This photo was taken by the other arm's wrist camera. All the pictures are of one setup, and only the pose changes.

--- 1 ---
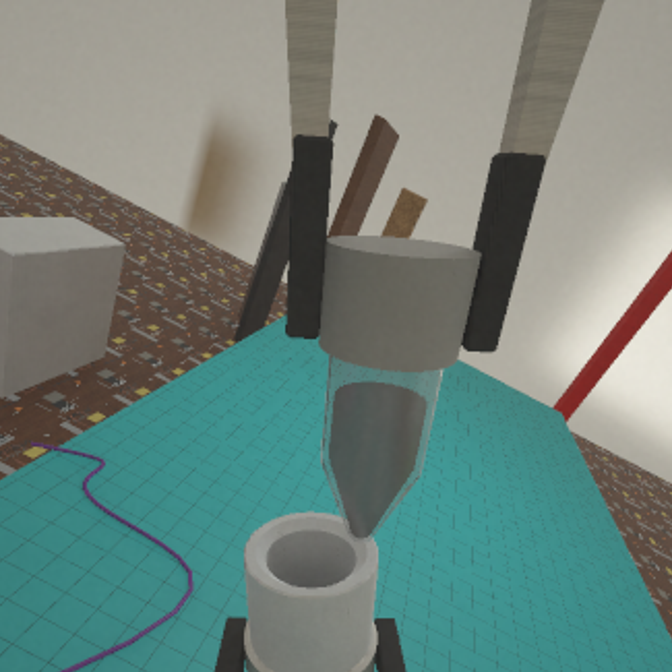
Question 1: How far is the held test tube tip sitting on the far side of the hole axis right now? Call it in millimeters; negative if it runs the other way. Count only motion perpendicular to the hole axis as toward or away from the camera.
-1.5

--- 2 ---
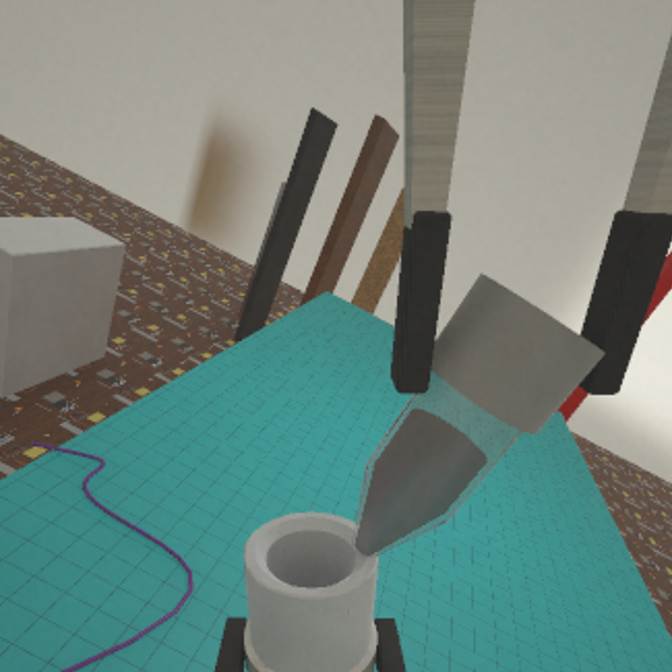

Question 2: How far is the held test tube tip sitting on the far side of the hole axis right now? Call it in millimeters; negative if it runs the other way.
-3.2

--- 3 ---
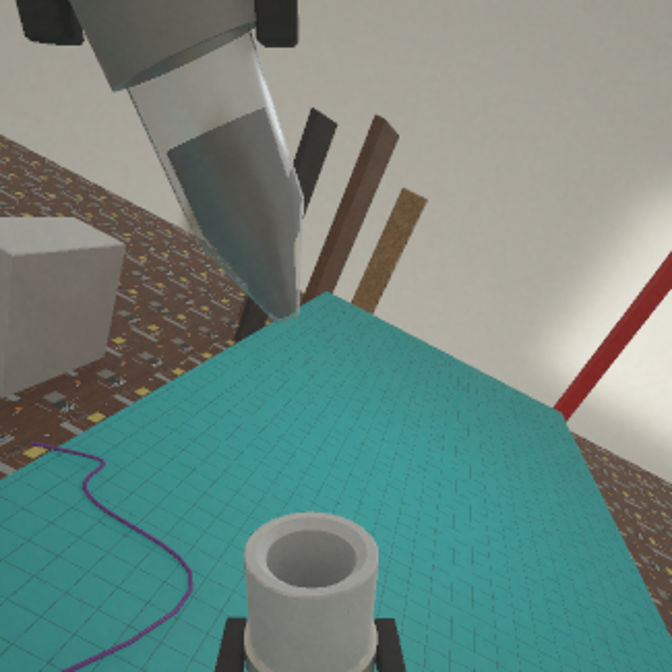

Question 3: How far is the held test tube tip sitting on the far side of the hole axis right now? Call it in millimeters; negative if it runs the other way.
11.0

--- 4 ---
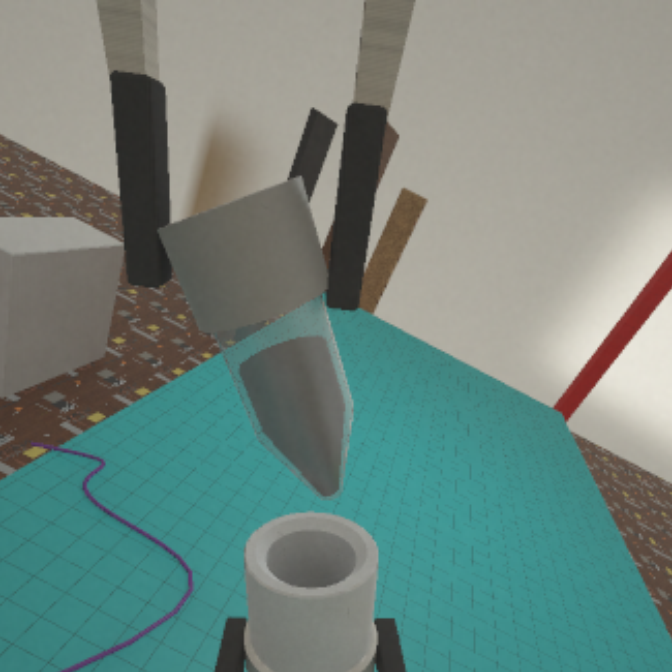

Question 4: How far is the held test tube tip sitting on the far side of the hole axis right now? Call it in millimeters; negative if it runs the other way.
1.7
